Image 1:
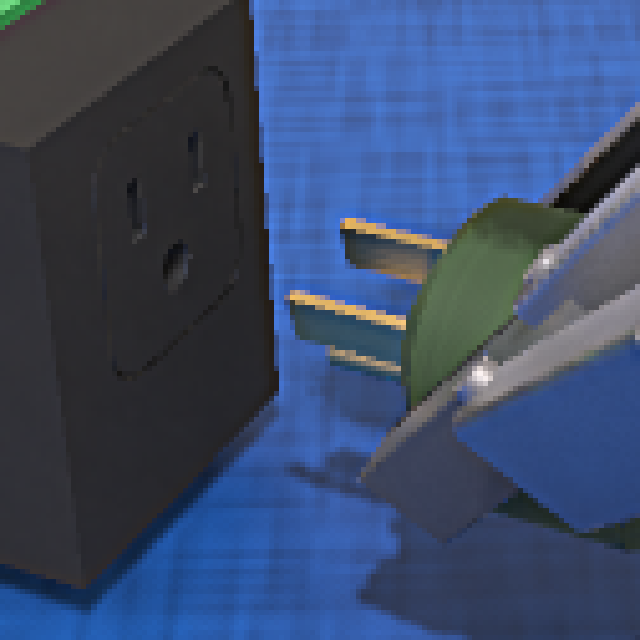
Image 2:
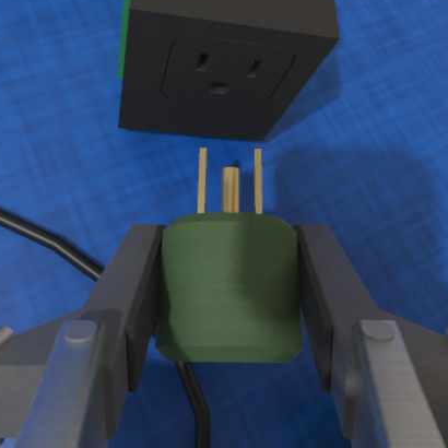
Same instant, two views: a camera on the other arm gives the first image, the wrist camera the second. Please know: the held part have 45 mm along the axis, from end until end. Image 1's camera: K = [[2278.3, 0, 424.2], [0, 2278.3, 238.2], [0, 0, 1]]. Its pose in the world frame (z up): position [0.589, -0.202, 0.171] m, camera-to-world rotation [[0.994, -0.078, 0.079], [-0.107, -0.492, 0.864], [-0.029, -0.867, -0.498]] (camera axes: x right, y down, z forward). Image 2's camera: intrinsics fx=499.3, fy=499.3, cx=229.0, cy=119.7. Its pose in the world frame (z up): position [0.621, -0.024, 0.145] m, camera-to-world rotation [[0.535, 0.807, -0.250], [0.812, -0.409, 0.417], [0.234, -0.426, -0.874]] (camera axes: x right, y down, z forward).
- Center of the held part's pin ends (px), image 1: (326, 309)
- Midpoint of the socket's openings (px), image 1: (171, 223)
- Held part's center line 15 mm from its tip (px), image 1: (441, 338)
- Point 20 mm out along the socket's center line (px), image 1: (321, 258)
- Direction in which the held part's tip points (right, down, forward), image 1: [-0.88, -0.21, 0.42]
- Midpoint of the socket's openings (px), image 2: (224, 76)
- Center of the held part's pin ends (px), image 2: (230, 160)
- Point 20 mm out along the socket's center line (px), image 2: (224, 152)
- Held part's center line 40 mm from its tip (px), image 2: (228, 335)
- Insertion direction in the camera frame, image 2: [-0.01, -0.90, 0.44]
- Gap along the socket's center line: 18 mm
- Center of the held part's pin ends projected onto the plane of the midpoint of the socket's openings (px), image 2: (229, 95)
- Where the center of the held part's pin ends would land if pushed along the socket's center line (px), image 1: (193, 276)
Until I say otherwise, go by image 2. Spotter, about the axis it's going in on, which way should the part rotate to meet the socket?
Clockwise
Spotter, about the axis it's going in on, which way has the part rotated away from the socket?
Counterclockwise
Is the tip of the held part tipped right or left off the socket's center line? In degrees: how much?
Right, 0.9°
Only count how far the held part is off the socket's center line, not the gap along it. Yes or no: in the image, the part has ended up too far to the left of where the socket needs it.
No
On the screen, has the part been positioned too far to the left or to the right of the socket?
It has been positioned too far to the right.
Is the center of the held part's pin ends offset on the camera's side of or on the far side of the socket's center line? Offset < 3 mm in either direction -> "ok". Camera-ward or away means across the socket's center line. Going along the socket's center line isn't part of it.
Far side
